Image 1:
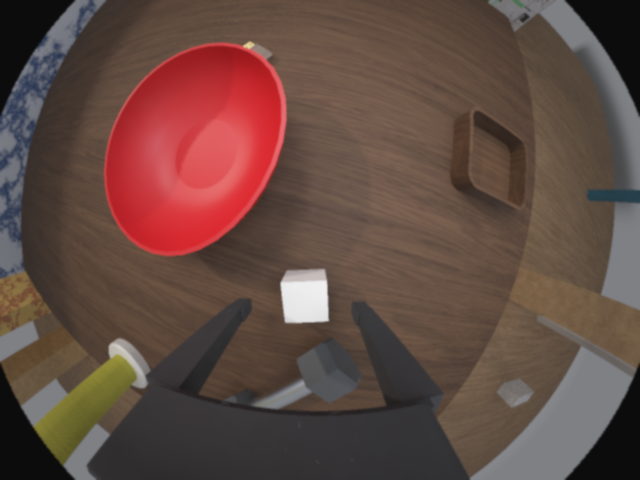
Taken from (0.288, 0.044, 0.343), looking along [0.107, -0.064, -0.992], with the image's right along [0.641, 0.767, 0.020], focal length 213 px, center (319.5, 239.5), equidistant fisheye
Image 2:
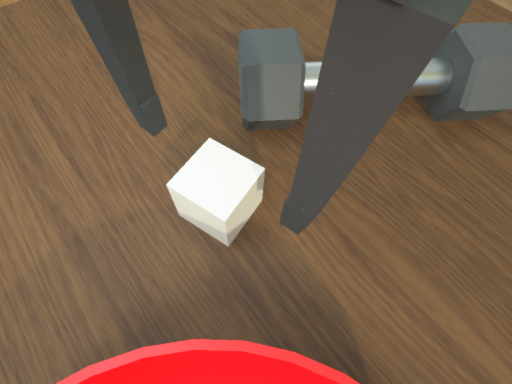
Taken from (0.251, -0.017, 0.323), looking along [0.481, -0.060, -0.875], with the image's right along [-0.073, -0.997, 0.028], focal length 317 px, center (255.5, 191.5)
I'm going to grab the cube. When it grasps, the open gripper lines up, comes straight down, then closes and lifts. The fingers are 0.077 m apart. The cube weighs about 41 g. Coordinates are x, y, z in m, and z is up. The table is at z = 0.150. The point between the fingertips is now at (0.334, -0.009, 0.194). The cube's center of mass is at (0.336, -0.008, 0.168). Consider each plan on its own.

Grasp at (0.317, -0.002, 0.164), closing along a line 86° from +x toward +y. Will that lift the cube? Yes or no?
No

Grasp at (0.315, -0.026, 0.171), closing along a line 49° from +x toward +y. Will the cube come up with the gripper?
No

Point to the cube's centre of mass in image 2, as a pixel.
(219, 193)

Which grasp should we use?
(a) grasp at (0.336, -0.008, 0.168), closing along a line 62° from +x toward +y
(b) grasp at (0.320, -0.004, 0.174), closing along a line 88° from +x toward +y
(a)

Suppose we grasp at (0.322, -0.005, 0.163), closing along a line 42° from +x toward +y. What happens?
It's held firmly, and lifts cleanly.

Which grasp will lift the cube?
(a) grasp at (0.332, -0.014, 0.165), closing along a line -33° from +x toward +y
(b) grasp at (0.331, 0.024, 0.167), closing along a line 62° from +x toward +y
(a)

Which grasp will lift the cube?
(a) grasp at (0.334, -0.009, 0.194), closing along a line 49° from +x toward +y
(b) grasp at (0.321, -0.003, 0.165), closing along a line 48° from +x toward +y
(b)

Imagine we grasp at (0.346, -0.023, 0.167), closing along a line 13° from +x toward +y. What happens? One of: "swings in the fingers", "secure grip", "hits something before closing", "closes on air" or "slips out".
slips out

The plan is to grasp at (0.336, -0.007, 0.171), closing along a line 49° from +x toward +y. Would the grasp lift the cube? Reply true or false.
true

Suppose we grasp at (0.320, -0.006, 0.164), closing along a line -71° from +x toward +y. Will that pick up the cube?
No.

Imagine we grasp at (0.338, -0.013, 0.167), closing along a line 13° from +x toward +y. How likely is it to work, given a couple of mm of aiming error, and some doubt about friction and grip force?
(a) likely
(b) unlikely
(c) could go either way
c

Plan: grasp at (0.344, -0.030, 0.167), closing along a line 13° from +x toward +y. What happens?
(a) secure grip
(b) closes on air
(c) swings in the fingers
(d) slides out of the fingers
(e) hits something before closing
e

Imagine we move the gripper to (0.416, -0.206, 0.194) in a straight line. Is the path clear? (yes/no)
no
